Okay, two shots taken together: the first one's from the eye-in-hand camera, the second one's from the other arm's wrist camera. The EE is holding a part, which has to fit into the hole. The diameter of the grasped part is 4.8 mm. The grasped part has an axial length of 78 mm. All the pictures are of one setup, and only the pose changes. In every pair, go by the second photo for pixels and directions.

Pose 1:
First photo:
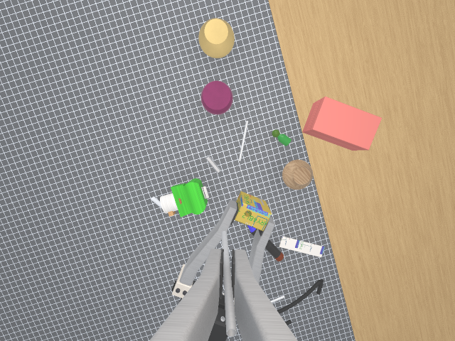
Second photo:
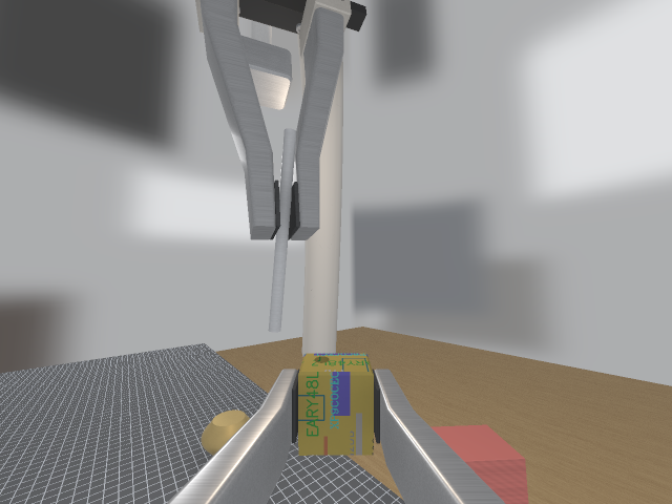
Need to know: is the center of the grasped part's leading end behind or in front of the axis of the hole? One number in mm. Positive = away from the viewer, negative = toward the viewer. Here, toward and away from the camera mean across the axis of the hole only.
-14.7
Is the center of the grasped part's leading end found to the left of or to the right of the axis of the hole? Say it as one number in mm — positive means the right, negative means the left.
-19.8
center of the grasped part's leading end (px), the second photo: (274, 330)

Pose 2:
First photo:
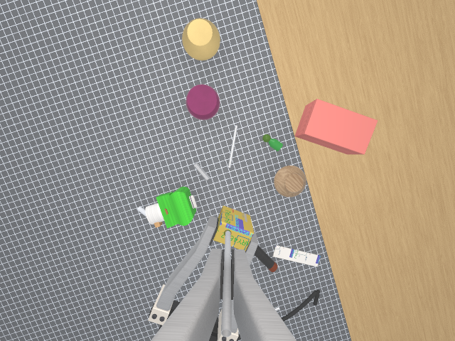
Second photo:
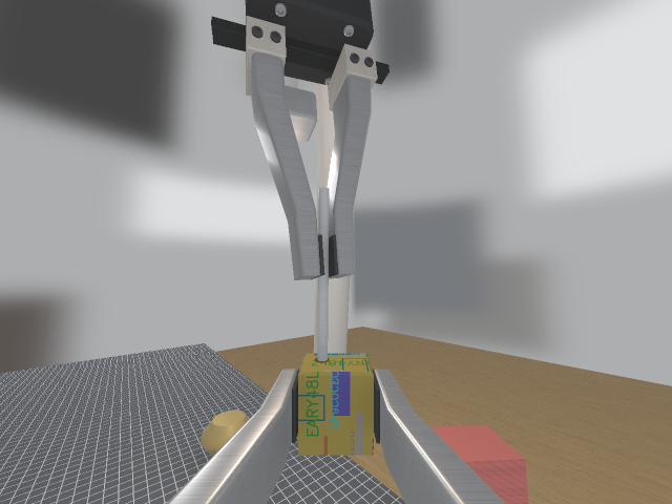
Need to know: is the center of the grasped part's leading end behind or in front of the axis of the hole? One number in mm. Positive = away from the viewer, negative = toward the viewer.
+0.2
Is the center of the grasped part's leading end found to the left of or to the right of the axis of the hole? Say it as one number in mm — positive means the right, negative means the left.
+0.3
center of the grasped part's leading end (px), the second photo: (322, 359)

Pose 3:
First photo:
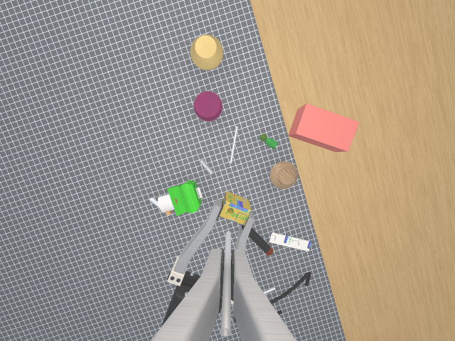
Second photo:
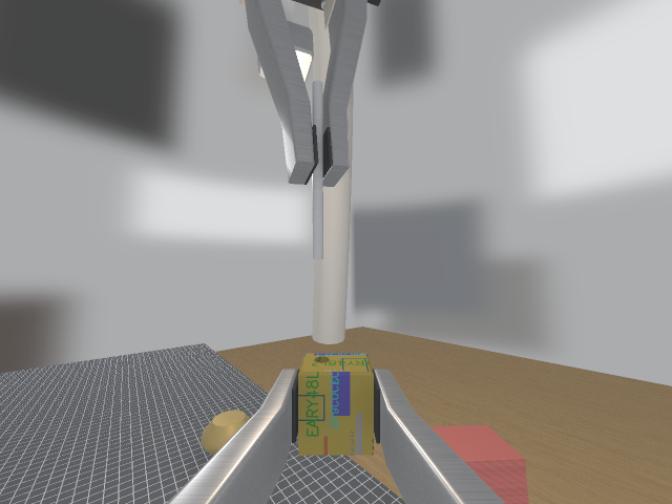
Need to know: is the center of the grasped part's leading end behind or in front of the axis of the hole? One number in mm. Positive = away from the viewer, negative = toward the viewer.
-0.5
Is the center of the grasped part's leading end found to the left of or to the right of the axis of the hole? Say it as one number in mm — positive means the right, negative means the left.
-1.7
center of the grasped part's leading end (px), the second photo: (317, 259)

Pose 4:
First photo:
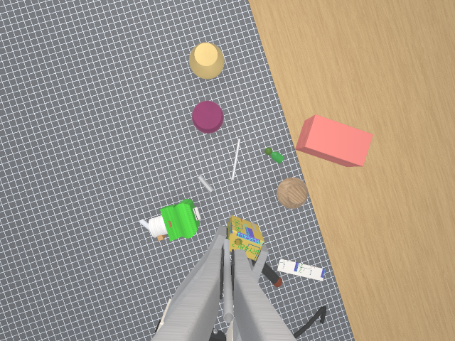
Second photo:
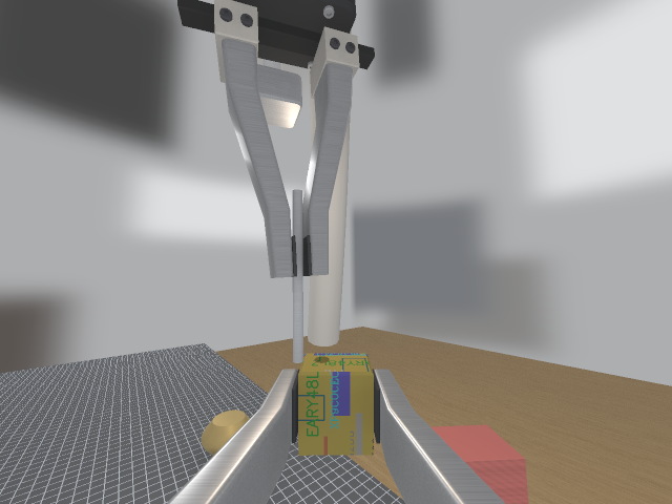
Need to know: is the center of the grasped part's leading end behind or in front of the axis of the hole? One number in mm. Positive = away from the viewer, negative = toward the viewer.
-2.1
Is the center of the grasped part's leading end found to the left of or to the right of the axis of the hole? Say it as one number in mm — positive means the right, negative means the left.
-10.7
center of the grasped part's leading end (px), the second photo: (298, 361)

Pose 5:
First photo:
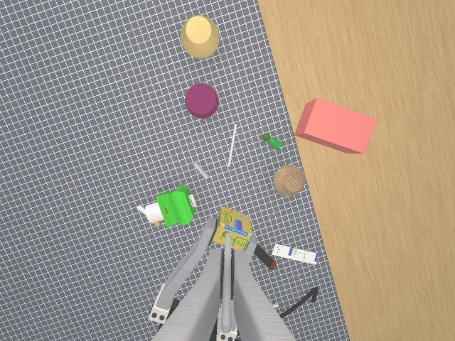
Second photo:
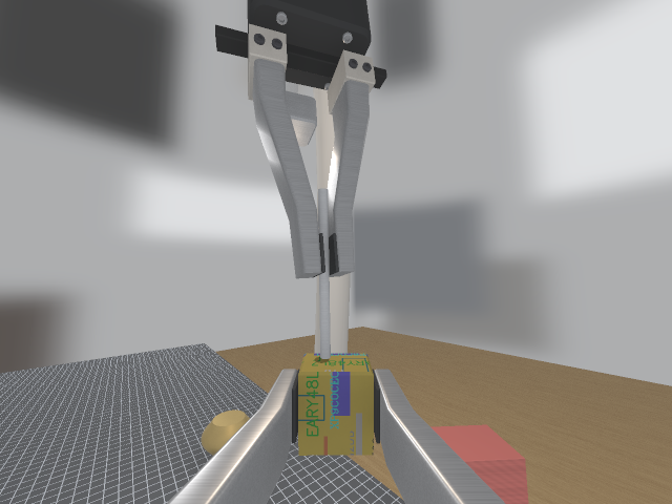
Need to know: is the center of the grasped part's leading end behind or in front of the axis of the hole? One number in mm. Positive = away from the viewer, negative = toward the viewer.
+0.4
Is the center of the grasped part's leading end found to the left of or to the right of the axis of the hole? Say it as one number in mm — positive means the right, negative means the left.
+1.6
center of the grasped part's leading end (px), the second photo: (325, 357)

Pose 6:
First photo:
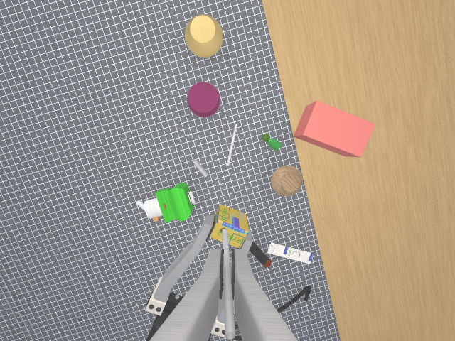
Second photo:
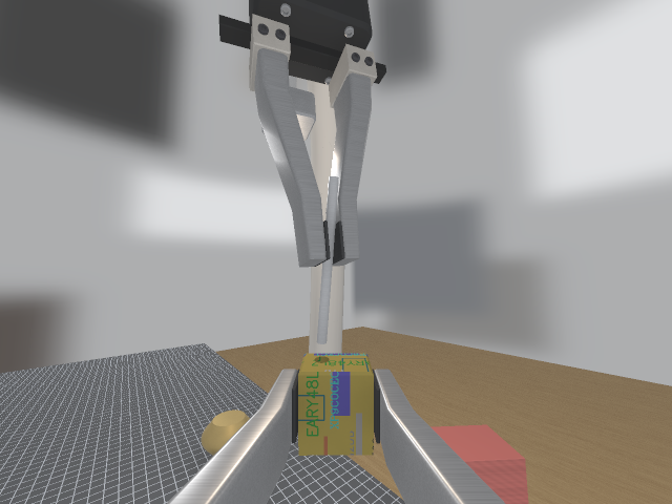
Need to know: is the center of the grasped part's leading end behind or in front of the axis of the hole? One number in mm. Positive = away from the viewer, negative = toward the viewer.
+4.0
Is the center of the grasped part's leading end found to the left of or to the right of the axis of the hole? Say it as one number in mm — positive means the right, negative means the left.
-0.1
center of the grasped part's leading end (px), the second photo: (321, 342)
